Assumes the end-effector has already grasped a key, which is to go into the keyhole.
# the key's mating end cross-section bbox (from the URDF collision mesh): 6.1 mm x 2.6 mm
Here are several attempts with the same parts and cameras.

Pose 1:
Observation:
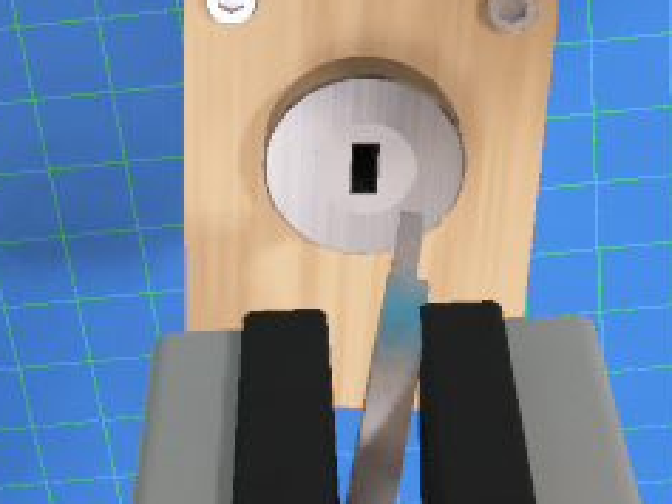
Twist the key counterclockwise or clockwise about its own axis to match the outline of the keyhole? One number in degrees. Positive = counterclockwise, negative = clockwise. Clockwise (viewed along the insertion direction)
6

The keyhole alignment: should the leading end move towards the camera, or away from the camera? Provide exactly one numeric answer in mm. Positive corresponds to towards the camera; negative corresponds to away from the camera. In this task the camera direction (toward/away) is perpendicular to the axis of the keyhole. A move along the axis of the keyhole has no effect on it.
0.8

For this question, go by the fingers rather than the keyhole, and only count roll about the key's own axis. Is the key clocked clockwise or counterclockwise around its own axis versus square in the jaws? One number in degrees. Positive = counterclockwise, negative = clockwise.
-11
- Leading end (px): (411, 219)
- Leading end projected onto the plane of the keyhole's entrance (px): (405, 170)

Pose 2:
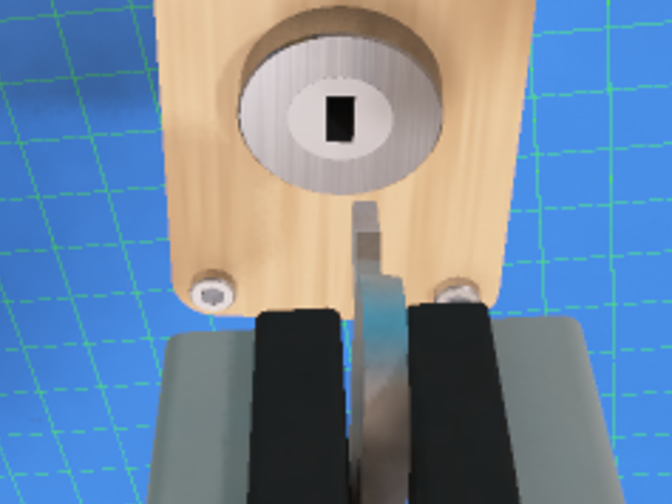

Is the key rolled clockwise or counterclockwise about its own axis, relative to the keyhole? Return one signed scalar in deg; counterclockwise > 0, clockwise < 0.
-1

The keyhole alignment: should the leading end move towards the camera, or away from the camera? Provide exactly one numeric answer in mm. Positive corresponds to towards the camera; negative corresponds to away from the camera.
3.2

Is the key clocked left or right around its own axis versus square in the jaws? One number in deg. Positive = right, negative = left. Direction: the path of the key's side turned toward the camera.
5
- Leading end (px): (364, 208)
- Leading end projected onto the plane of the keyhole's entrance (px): (364, 141)
